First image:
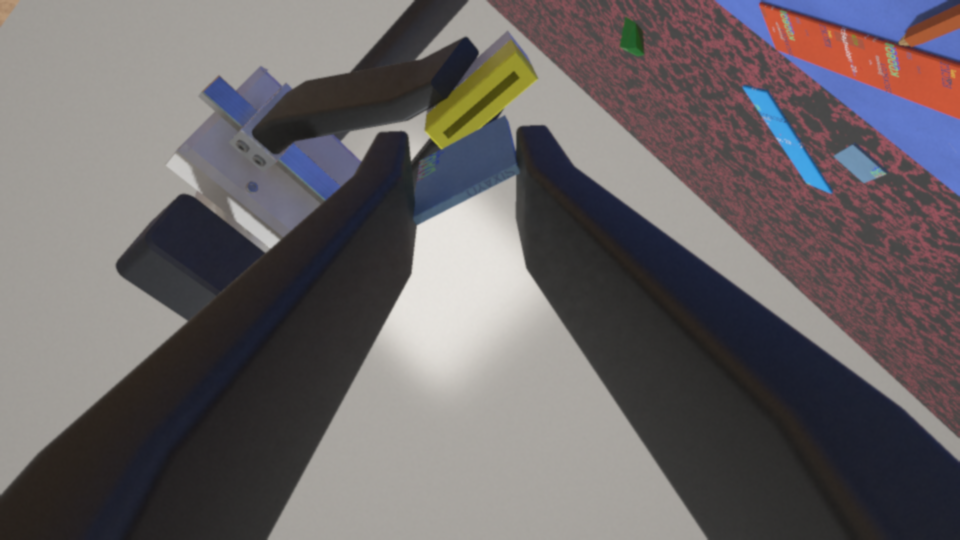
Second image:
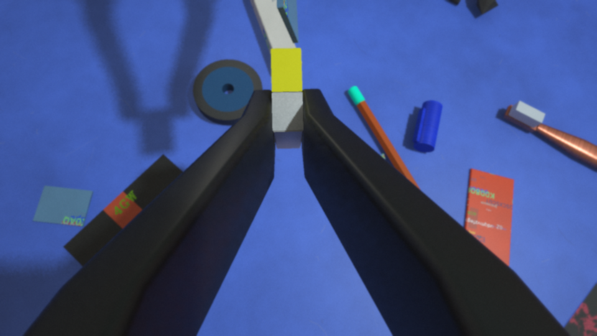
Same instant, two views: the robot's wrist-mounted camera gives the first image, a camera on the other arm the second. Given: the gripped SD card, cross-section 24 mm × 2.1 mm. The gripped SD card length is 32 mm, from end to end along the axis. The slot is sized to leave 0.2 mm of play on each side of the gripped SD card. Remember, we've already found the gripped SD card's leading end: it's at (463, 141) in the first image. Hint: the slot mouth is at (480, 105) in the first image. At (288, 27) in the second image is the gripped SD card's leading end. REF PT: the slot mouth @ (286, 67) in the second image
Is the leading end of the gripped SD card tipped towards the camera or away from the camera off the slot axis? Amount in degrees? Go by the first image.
1° away

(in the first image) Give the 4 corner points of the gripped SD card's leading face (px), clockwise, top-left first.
(419, 160), (504, 114), (508, 122), (424, 167)

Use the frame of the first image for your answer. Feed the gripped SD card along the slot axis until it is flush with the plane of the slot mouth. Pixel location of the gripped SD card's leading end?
(462, 126)

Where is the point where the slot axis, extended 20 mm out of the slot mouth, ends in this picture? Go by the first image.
(484, 132)

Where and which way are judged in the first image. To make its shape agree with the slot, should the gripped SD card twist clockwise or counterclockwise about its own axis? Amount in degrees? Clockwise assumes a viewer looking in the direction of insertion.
12° counterclockwise

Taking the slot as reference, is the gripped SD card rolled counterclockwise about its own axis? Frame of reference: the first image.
No

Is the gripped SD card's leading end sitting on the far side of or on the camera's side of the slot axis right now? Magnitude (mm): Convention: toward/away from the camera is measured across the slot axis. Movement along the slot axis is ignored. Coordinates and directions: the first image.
5 mm to the far side

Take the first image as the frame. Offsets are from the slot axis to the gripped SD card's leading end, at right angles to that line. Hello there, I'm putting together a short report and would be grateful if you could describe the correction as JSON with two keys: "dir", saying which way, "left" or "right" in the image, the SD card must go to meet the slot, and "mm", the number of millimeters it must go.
{"dir": "right", "mm": 5}

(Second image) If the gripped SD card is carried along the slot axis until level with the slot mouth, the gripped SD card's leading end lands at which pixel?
(289, 59)

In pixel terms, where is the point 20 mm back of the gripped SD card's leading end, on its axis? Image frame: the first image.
(464, 172)

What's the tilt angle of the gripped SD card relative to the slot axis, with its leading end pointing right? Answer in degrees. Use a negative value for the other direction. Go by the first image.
0

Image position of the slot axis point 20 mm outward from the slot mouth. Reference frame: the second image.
(285, 13)

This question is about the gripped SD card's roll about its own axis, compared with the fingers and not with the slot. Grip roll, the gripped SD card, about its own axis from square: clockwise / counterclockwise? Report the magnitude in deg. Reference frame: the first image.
27° counterclockwise

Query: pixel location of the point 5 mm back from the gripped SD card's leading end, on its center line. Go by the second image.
(288, 12)

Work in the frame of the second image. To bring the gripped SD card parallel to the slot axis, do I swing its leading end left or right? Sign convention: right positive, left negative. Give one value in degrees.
-1
